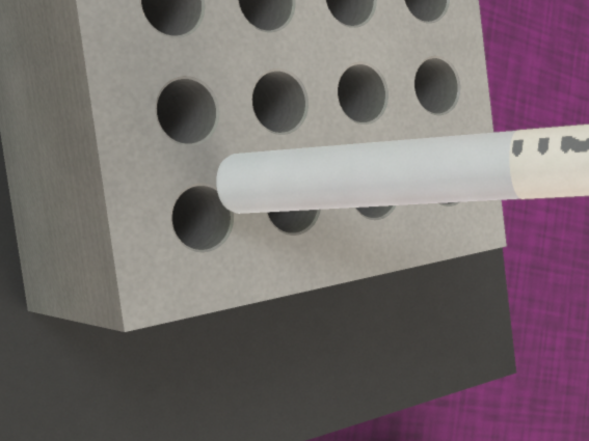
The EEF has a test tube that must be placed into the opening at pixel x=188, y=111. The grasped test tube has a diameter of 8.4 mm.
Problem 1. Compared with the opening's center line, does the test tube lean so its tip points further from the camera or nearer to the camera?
nearer

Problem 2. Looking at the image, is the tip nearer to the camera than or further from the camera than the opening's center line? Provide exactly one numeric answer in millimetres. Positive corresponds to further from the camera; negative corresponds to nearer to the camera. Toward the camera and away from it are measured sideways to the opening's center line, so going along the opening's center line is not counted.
2.9

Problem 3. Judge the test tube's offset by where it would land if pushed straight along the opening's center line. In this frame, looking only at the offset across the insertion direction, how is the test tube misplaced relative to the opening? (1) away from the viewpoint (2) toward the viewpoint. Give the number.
1
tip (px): [231, 183]
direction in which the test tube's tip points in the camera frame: [-0.90, 0.04, 0.43]
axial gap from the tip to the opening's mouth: 4.7 mm
